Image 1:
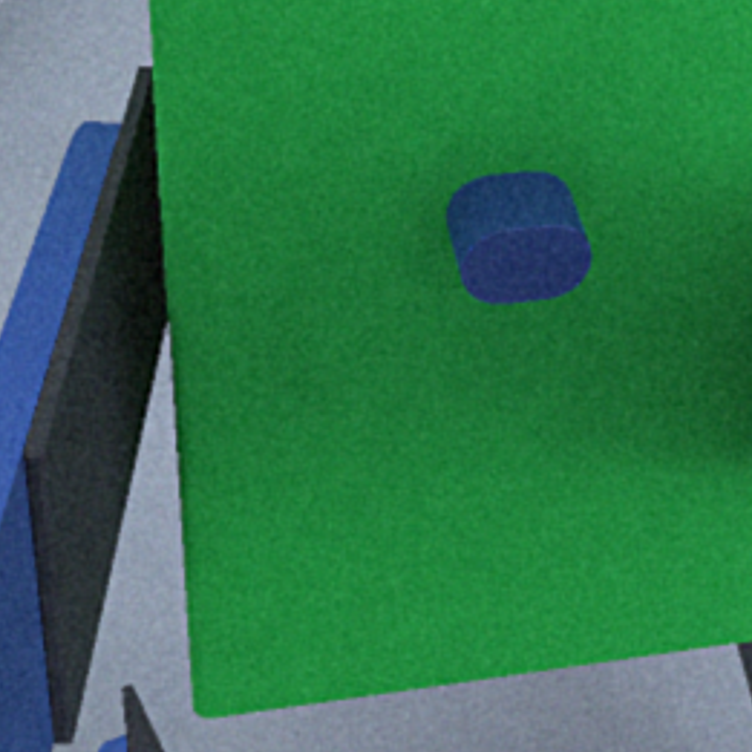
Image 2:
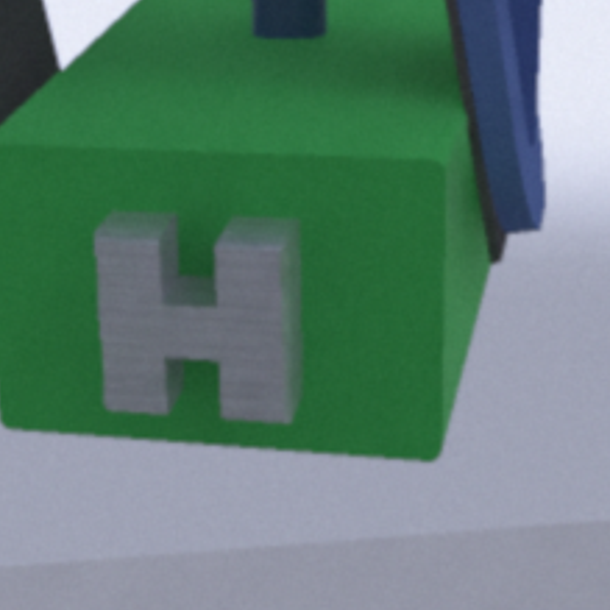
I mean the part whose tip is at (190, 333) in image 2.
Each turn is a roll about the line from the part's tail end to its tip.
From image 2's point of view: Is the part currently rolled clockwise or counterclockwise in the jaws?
Clockwise
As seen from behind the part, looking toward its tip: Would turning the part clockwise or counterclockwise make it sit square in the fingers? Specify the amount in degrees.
Clockwise, 10°
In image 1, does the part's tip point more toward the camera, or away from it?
Away
